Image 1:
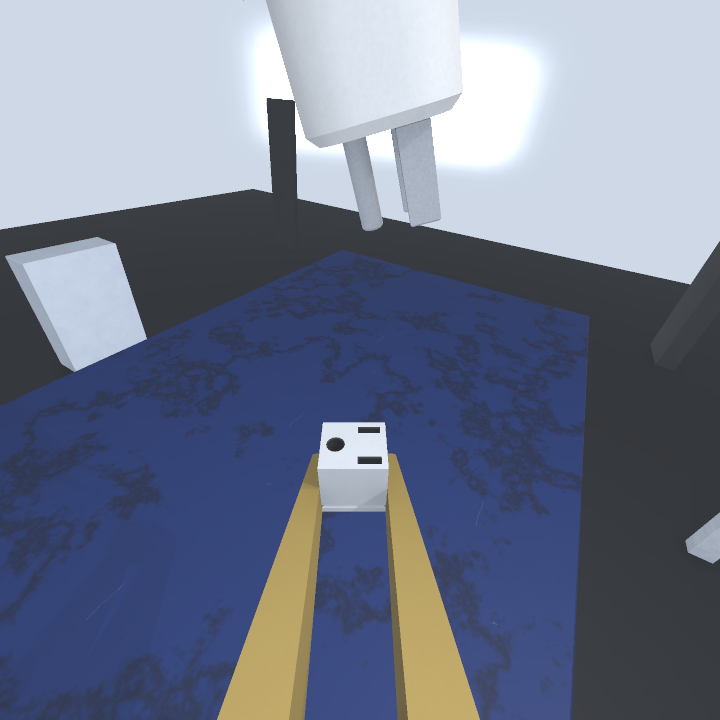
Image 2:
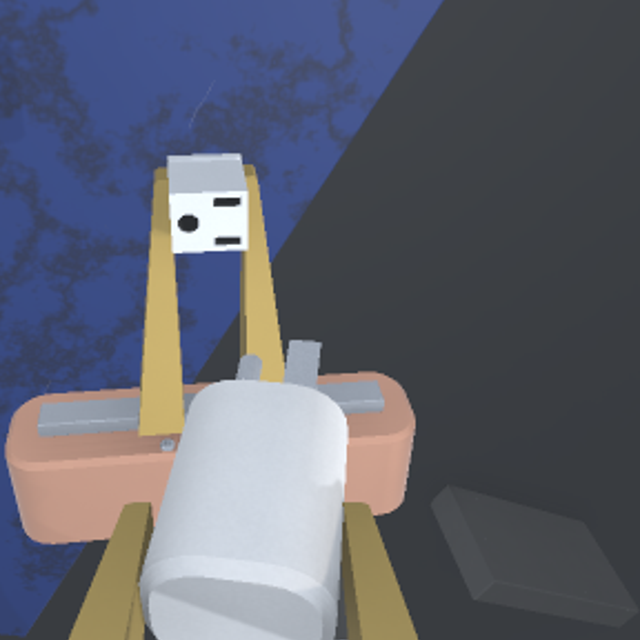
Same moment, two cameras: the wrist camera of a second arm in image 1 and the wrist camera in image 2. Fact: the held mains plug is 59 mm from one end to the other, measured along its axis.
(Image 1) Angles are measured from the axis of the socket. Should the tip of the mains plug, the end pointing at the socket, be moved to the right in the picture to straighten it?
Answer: No

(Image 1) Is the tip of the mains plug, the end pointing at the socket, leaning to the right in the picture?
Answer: Yes

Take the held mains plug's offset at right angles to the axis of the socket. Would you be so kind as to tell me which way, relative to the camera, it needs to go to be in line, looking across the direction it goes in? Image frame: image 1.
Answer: Toward the camera

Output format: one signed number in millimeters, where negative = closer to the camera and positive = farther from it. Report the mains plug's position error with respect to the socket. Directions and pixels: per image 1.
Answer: 7

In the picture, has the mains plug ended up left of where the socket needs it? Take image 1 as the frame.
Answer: No

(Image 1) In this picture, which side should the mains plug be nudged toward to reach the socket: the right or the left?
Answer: It should be nudged toward the left.

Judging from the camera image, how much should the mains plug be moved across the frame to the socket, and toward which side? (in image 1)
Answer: 11 mm toward the left
